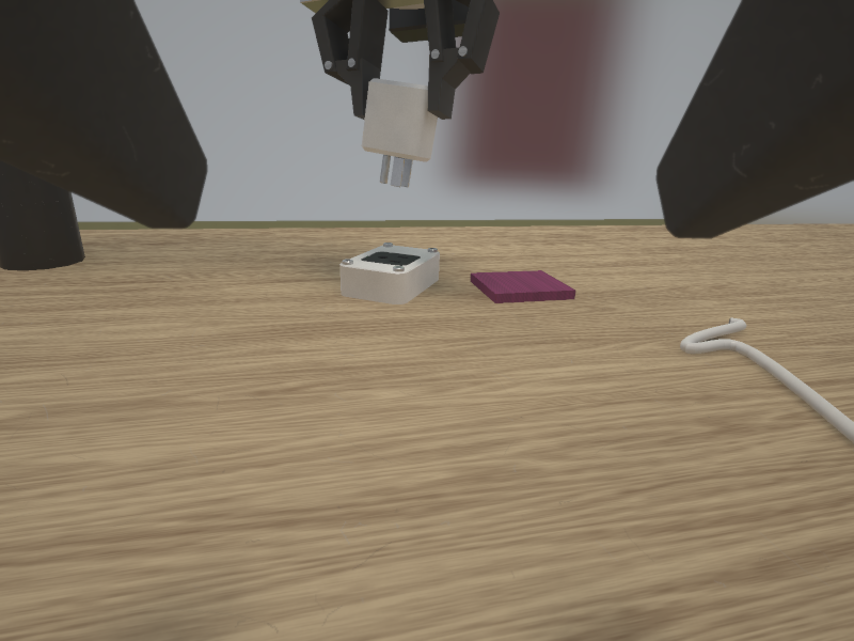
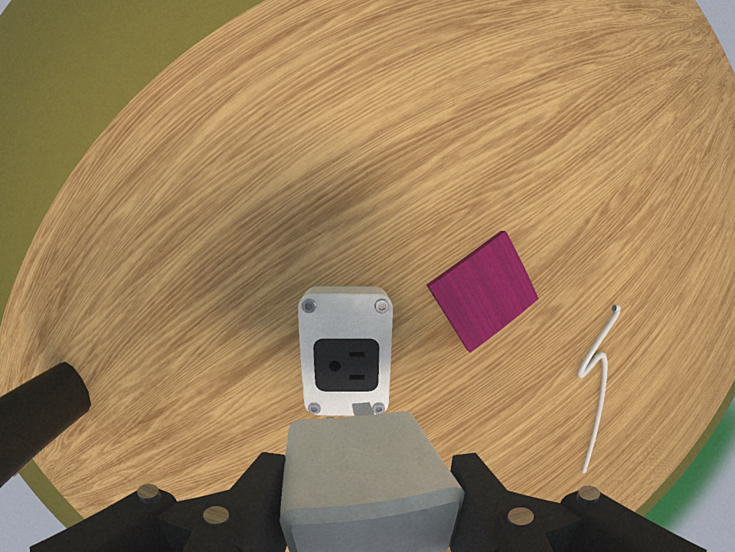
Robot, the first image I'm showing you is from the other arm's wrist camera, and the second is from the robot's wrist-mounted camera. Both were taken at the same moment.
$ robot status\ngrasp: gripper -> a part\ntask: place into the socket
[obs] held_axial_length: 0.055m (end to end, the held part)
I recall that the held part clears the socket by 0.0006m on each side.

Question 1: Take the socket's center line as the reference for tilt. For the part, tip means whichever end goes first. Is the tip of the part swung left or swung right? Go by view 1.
It's swung left.
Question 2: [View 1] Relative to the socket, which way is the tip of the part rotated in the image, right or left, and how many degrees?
Left, 8 degrees
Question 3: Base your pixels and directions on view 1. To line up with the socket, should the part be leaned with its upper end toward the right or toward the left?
Its upper end should be leaned toward the left.
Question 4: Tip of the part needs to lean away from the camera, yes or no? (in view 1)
Yes
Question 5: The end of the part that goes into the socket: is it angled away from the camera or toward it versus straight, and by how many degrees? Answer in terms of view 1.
Toward the camera, 2°
